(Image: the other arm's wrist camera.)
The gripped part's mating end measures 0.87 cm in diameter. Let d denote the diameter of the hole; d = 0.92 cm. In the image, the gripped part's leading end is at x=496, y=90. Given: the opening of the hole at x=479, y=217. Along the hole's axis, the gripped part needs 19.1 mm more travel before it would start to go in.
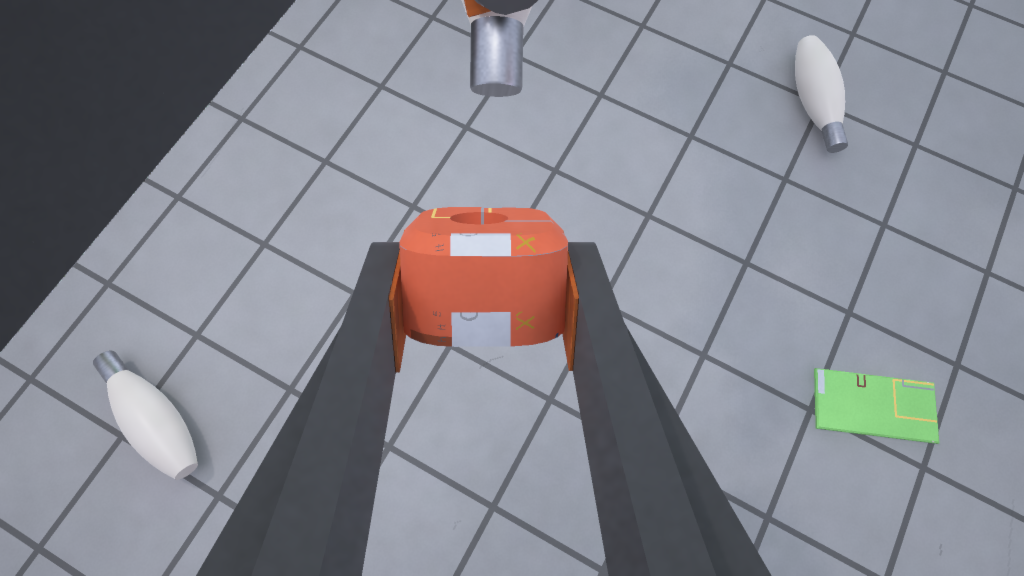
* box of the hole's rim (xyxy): [450, 212, 508, 224]
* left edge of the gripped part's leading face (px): x=471, y=89
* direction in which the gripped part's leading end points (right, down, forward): [-0.02, 1.00, 0.03]
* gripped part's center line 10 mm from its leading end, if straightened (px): x=496, y=25
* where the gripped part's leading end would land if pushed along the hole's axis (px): x=495, y=204
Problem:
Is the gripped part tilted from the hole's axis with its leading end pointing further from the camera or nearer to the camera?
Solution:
nearer
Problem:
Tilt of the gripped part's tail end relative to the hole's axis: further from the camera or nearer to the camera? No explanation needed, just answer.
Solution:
further
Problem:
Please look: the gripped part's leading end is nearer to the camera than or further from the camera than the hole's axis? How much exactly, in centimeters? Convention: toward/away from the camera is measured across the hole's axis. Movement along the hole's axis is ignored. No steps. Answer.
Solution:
1.13 cm further
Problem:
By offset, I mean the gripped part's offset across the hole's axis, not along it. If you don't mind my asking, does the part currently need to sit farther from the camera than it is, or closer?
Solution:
closer
